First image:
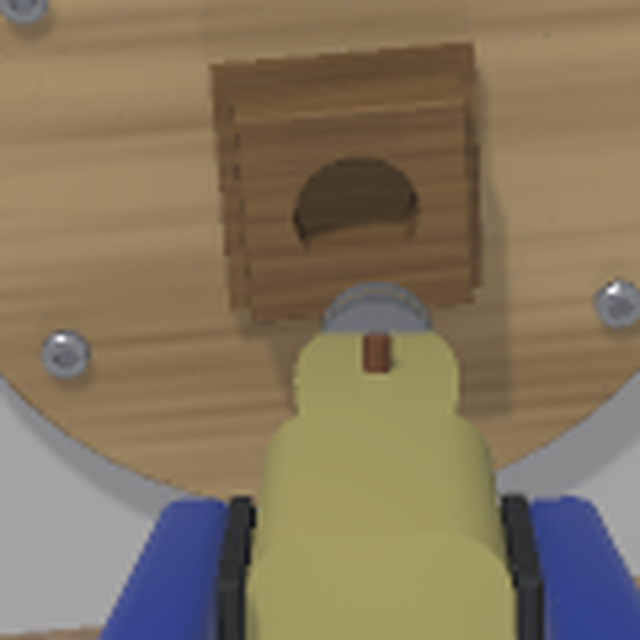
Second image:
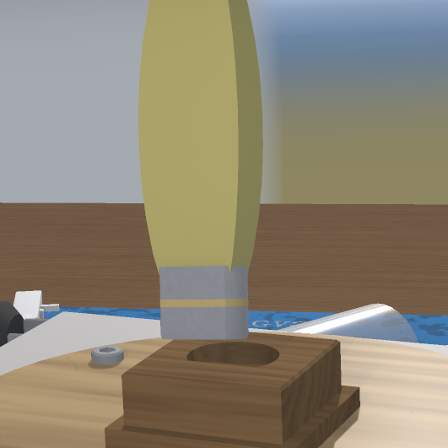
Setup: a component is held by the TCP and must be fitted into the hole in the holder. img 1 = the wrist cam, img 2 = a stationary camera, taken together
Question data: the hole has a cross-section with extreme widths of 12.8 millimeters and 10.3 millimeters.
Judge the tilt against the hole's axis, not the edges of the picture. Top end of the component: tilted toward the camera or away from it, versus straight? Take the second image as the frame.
Away

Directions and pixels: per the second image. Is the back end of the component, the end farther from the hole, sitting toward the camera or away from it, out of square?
Away from it

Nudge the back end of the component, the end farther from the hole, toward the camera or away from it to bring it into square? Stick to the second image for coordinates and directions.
Toward the camera

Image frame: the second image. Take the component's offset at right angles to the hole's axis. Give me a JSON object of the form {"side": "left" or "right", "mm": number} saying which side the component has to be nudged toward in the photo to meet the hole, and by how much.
{"side": "right", "mm": 4}

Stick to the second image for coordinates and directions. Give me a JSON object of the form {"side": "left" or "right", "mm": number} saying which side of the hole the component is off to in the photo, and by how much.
{"side": "left", "mm": 4}

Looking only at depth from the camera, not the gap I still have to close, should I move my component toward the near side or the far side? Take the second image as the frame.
Toward the far side.

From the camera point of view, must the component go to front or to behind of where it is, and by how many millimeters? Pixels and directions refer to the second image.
To behind, 10 mm

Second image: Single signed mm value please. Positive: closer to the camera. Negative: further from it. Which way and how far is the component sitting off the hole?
10
